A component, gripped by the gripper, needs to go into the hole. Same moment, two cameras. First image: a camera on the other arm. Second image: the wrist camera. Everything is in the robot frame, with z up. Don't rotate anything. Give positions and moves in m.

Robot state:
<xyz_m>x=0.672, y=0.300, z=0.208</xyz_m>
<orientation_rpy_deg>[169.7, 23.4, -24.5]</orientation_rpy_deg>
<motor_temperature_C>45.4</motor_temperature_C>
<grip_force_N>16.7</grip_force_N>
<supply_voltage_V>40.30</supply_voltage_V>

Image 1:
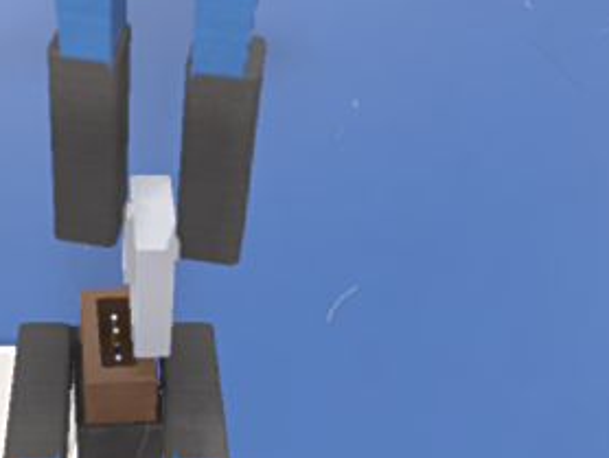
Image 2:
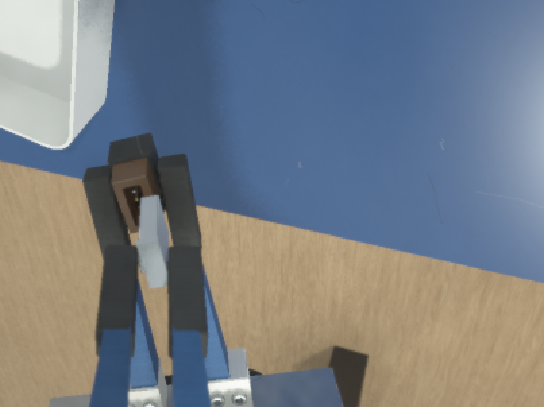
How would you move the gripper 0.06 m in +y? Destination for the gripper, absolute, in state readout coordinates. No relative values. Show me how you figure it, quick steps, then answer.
Now at x=0.672, y=0.300, z=0.208
Move by x=0.000, y=0.060, z=0.000
x: 0.672 + 0.000 = 0.672
y: 0.300 + 0.060 = 0.360
z: 0.208 + 0.000 = 0.208
So: x=0.672, y=0.360, z=0.208
